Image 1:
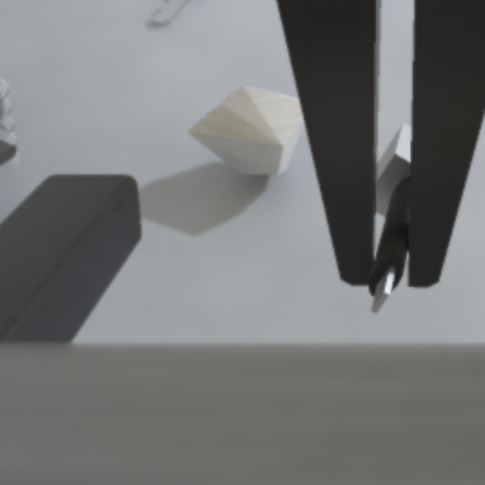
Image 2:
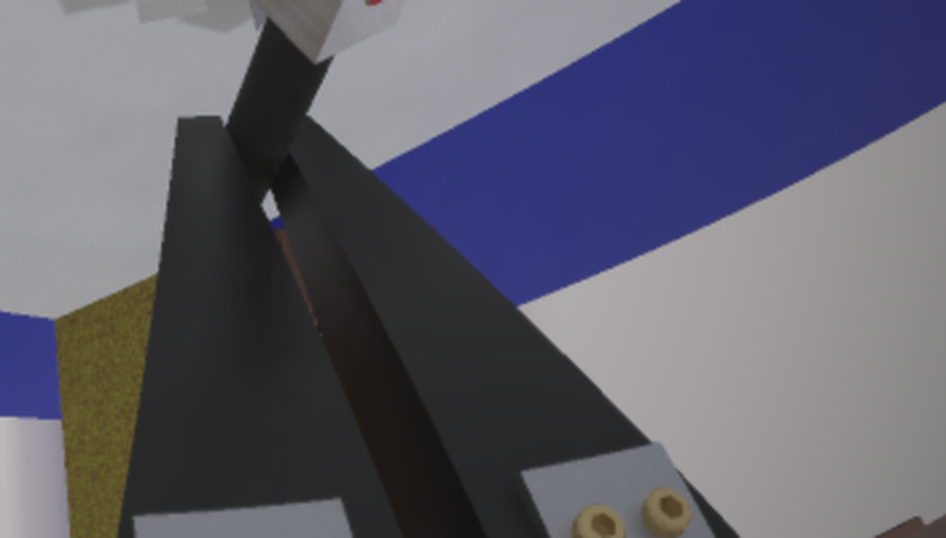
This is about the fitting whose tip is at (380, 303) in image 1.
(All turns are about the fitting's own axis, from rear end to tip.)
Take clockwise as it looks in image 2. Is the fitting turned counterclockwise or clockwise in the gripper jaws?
counterclockwise
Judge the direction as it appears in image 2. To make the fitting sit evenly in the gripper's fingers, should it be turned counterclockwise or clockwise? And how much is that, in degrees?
30 deg clockwise
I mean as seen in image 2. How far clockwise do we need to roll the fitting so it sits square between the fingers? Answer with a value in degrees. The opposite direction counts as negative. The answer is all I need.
30
